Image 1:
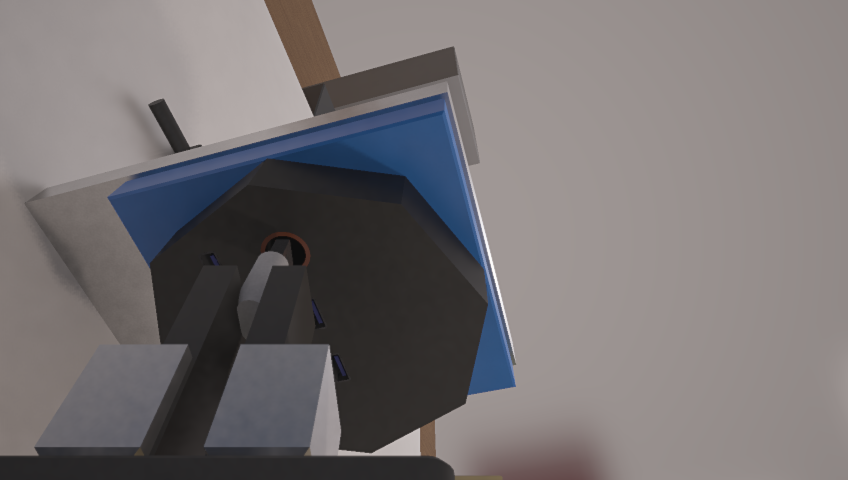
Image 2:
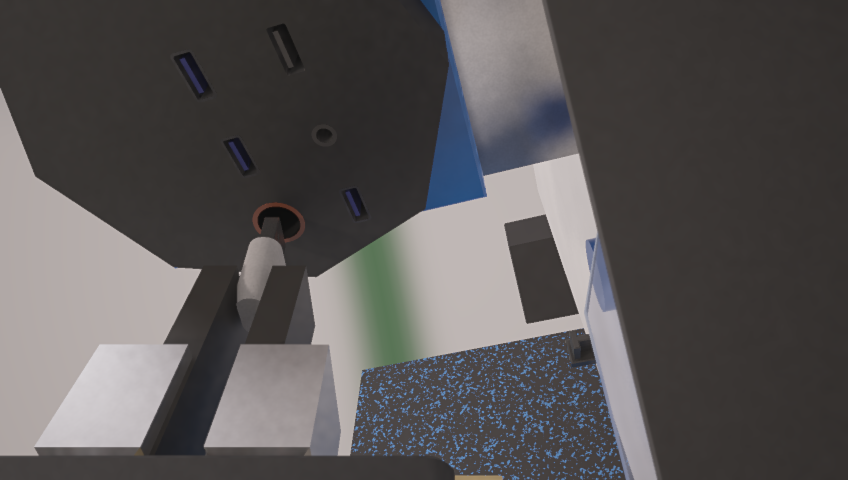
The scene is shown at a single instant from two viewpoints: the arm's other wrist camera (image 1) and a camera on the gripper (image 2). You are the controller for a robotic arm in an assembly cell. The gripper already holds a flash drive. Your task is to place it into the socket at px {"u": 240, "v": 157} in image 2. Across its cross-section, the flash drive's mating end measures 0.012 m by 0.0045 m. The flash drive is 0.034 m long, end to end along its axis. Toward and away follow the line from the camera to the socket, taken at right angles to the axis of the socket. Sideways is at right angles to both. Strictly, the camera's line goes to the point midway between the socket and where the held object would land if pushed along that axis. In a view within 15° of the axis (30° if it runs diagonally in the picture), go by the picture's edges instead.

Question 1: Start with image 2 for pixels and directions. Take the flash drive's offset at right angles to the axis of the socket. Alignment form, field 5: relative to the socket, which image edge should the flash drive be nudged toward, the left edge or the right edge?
Left edge
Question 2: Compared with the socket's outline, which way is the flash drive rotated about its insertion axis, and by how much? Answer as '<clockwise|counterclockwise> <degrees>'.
clockwise 15
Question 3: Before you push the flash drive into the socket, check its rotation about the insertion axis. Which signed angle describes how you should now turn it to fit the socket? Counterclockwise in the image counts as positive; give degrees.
+15°
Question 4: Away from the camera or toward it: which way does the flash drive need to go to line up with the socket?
toward
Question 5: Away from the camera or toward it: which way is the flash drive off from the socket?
away
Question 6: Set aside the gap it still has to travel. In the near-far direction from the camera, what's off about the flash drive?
It's too far from the camera.
